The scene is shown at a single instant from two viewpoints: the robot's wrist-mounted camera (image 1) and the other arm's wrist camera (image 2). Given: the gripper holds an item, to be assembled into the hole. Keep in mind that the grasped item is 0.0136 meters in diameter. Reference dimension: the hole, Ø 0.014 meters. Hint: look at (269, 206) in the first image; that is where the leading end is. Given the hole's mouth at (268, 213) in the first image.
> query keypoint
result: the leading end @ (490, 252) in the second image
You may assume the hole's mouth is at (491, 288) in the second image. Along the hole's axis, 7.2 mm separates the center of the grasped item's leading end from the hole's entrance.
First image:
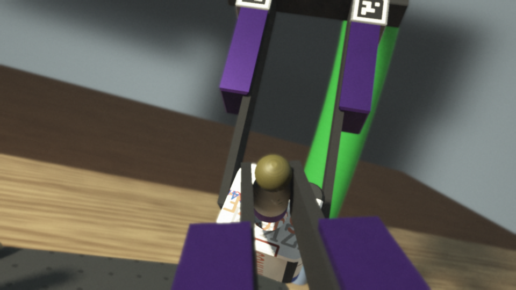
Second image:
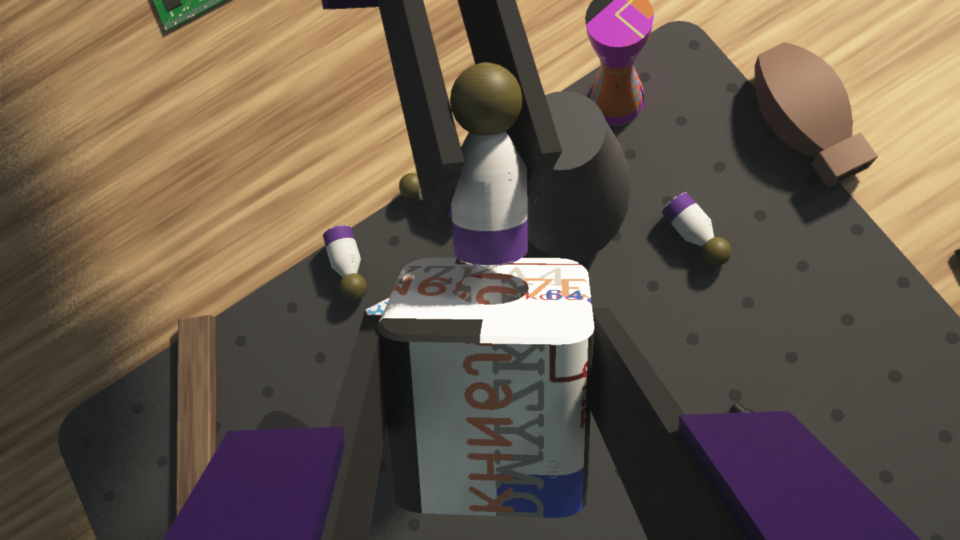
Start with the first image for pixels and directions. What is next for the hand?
It's lined up and straight, so slide it straight in.
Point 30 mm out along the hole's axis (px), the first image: (271, 180)
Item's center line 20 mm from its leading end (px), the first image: (272, 184)
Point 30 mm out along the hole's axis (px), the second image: (487, 130)
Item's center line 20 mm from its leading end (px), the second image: (487, 146)
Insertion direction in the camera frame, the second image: [0.03, 0.91, 0.41]
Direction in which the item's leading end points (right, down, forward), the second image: [0.03, 0.91, 0.41]
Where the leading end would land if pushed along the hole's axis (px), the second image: (491, 288)
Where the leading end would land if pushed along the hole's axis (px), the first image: (268, 213)
